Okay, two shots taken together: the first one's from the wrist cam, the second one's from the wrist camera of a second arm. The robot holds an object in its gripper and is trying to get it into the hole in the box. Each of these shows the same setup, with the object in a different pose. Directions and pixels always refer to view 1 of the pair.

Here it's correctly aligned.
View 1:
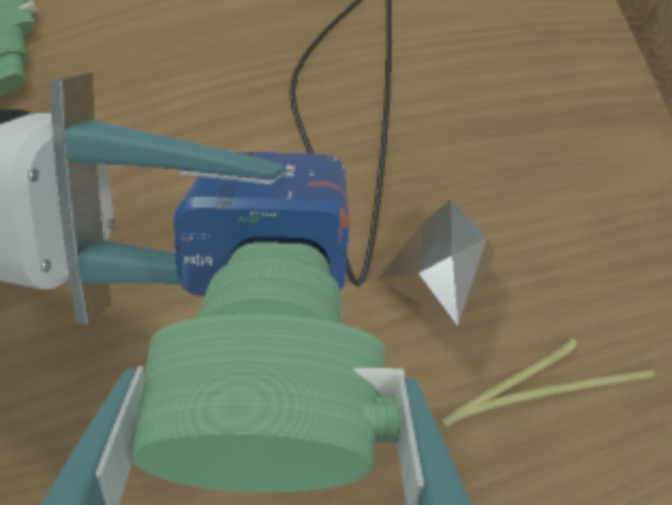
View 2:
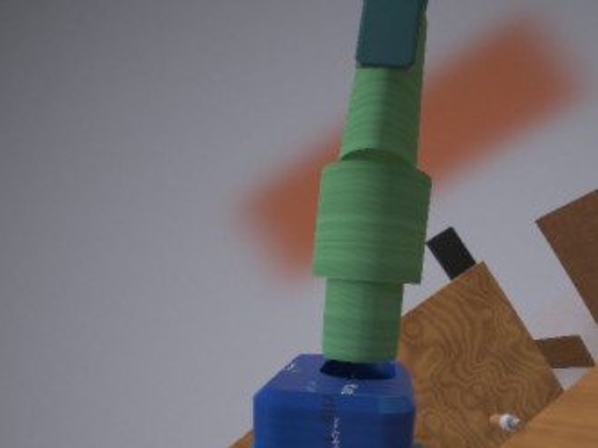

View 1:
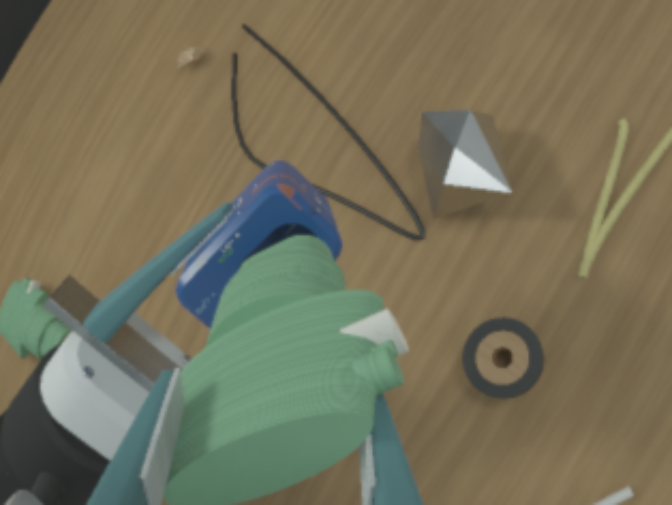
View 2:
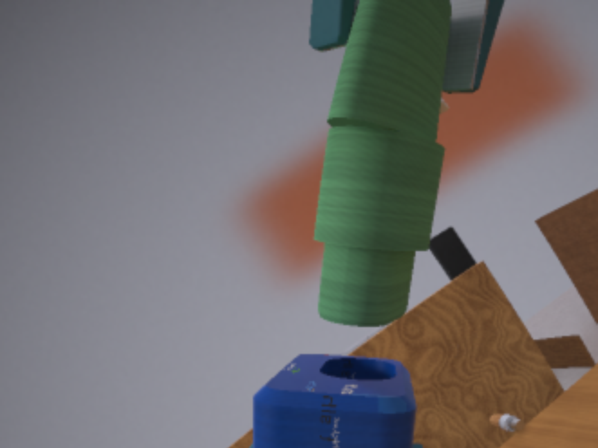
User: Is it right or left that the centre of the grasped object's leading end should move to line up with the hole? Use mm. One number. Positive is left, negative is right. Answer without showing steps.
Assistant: 2.1
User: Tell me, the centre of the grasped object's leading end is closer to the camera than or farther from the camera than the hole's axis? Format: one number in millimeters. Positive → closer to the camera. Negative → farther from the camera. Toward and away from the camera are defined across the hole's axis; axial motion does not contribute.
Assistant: 2.3
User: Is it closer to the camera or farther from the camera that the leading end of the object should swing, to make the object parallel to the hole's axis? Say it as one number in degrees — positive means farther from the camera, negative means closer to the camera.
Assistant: 7
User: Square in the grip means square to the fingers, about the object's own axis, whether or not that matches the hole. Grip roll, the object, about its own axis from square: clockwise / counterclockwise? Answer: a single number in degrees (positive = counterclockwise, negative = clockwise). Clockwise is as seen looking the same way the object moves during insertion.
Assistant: 30

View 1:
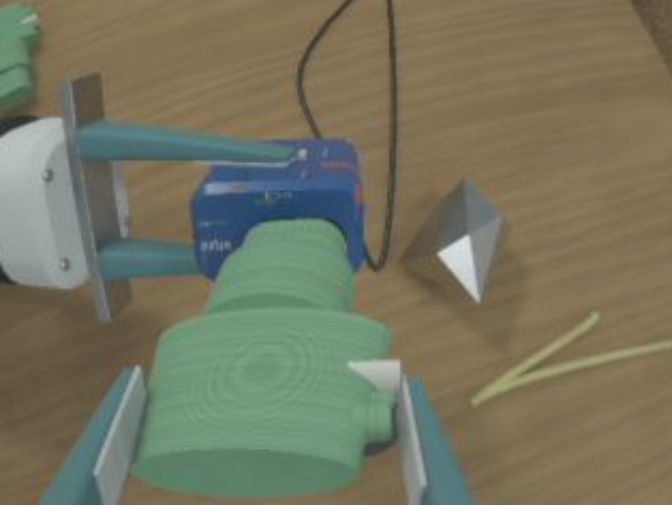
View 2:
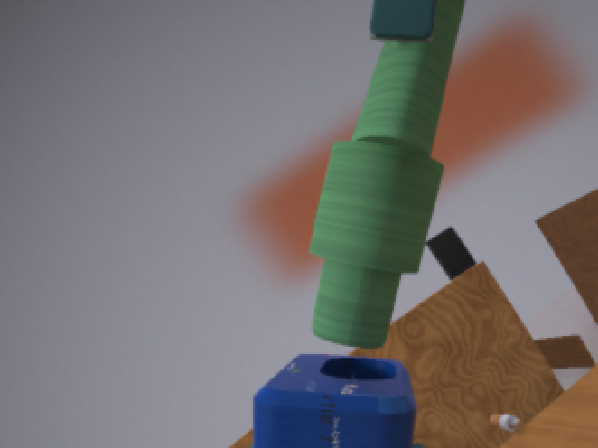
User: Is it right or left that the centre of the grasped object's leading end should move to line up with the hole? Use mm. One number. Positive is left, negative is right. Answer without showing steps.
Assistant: -0.6
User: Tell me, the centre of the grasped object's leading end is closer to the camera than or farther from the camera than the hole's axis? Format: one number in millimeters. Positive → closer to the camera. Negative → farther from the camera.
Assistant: 3.2
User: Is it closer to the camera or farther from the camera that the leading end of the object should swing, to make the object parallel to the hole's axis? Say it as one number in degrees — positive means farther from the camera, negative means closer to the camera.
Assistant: 8
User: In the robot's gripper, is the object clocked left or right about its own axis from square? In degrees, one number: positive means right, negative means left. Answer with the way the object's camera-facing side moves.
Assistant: -9
